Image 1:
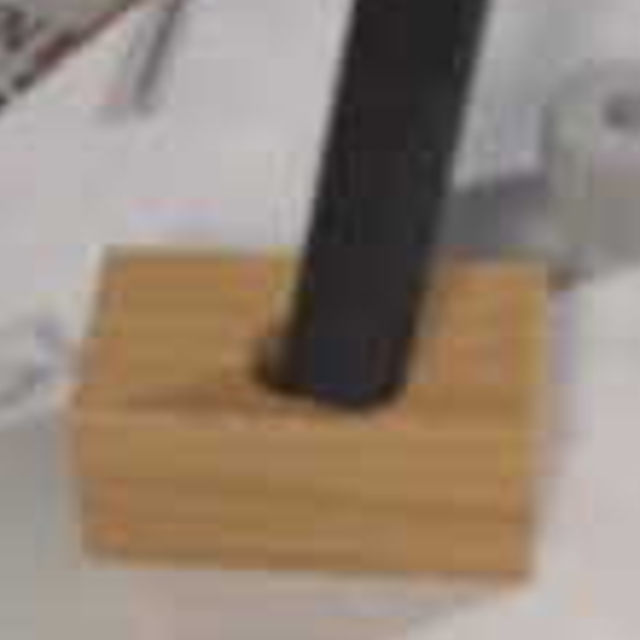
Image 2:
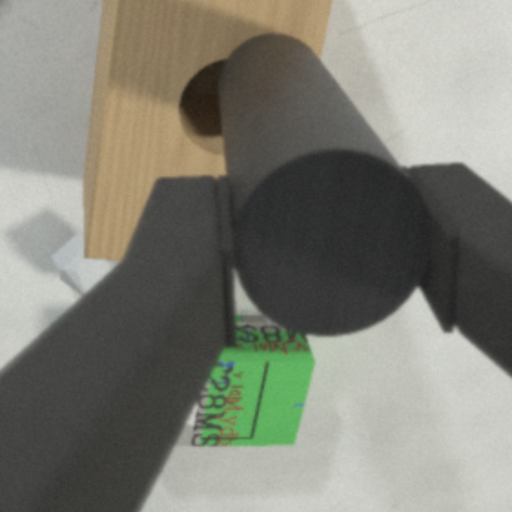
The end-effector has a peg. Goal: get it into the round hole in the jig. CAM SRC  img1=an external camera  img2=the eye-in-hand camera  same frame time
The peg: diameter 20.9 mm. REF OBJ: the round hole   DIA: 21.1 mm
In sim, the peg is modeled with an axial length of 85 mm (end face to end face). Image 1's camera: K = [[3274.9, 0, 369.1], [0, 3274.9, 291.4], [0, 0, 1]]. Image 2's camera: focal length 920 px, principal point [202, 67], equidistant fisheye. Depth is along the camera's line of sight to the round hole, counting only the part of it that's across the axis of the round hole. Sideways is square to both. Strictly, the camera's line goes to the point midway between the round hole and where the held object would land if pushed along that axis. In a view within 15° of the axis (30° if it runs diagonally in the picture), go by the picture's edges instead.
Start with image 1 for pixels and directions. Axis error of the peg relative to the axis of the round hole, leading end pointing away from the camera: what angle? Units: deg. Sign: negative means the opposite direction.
-7.1
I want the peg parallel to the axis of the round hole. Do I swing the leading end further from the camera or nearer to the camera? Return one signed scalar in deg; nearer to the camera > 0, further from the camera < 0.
-7.1
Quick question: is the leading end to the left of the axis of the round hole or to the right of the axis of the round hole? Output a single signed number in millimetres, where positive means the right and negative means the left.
5.2
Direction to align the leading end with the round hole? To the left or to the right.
Left
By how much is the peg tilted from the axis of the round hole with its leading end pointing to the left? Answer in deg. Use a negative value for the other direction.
12.1
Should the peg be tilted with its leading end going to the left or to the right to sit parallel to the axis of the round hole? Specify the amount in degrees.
12.1° right
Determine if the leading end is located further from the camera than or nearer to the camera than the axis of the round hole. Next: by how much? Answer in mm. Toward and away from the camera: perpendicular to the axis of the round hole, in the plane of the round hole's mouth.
7.4 mm nearer
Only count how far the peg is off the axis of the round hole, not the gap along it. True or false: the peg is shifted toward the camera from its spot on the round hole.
True
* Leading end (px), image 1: [342, 372]
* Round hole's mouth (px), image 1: [309, 355]
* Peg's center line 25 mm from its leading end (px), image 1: [369, 245]
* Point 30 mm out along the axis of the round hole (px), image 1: [301, 216]
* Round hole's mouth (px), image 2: [232, 107]
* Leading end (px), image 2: [272, 87]
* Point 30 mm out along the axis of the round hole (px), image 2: [259, 182]
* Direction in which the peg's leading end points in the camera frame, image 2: [0.00, -0.17, 0.99]
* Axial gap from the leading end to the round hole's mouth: 2.7 mm
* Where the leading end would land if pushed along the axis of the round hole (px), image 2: [270, 81]
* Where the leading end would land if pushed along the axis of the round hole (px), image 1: [343, 384]
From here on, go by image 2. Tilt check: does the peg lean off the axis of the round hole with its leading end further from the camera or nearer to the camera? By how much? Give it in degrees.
13.9° further
